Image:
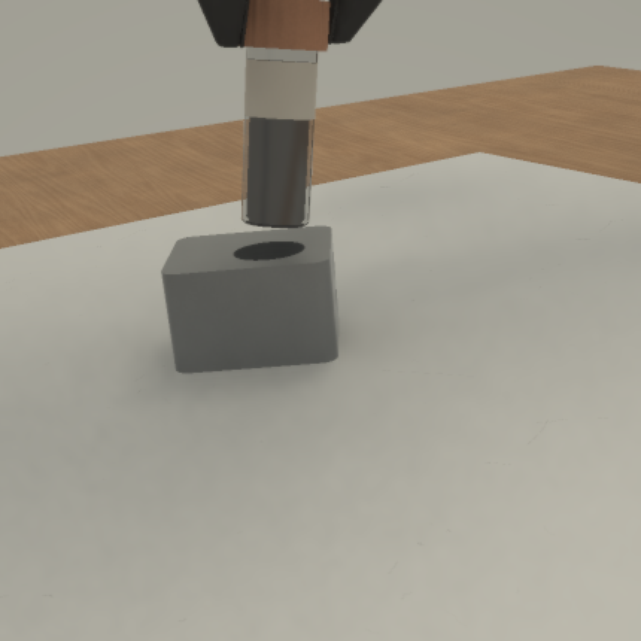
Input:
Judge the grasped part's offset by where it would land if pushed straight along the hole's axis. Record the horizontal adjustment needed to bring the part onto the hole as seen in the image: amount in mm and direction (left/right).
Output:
2.7 mm left
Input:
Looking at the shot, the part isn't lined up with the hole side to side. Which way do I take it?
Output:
Left
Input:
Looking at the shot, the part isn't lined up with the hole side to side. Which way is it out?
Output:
Right
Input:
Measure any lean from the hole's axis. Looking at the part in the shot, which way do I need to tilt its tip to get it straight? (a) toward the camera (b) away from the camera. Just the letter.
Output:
b
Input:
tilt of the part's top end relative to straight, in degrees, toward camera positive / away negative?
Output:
-5°
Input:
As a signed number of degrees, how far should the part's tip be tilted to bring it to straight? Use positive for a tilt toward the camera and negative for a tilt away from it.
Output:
-5°
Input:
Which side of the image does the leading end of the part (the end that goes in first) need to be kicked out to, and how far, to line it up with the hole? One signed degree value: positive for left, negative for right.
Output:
-8°
